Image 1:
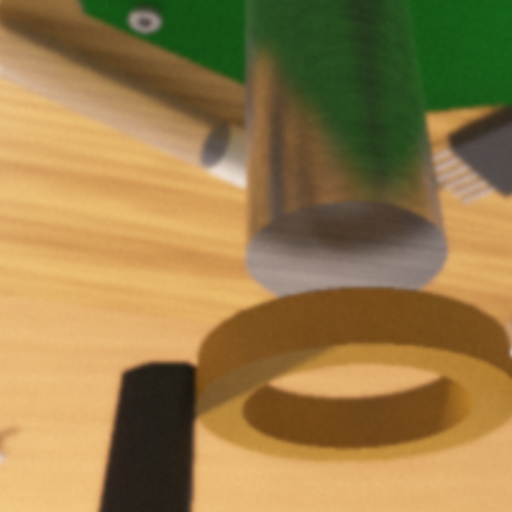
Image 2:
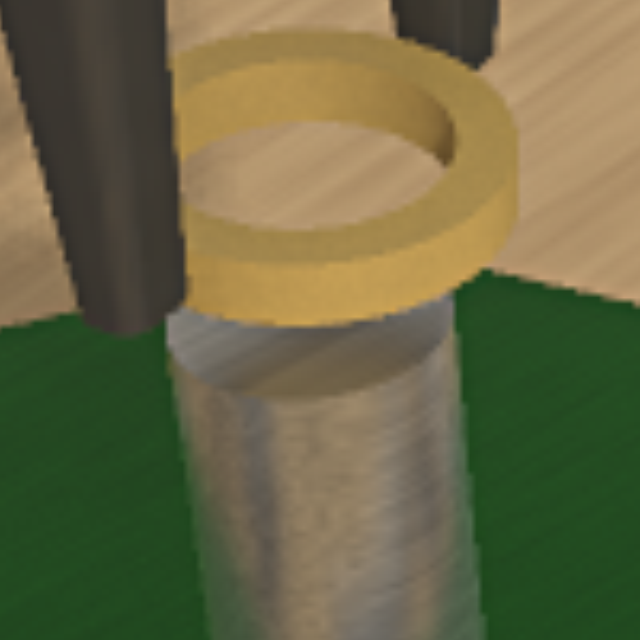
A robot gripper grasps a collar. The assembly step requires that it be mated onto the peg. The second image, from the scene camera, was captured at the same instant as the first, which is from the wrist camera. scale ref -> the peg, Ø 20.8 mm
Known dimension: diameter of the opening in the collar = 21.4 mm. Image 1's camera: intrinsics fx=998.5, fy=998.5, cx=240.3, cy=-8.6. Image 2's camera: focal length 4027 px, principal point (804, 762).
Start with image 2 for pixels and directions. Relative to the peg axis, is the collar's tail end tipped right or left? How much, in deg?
Right, 3°
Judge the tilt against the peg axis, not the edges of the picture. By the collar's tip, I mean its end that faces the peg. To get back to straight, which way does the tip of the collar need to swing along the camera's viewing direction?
Toward the camera
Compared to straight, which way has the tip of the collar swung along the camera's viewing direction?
Away from the camera
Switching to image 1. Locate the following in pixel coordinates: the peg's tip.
(346, 258)
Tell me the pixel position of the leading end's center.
(352, 355)
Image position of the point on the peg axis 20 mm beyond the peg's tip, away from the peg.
(362, 460)
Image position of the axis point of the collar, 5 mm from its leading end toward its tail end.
(356, 408)
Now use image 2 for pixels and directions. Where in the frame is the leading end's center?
(306, 204)
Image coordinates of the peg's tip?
(309, 317)
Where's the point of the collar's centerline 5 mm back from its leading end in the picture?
(303, 144)
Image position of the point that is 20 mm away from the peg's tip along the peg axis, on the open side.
(281, 75)
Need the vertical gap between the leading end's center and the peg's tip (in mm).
10 mm
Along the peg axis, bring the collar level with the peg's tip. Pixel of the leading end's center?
(320, 321)
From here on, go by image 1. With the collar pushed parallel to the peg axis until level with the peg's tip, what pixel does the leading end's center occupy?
(345, 263)
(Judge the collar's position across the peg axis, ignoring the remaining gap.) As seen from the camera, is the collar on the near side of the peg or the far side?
far
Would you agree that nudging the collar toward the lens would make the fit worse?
No
